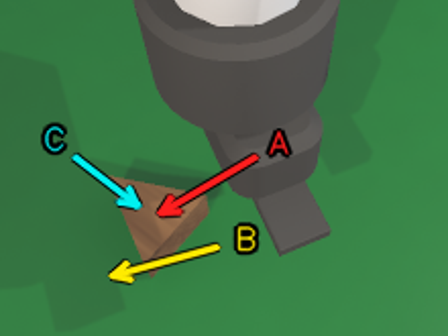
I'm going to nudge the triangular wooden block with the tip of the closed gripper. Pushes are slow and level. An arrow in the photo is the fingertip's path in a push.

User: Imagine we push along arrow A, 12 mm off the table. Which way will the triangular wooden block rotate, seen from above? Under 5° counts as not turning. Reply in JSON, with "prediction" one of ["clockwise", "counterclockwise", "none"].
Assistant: {"prediction": "clockwise"}
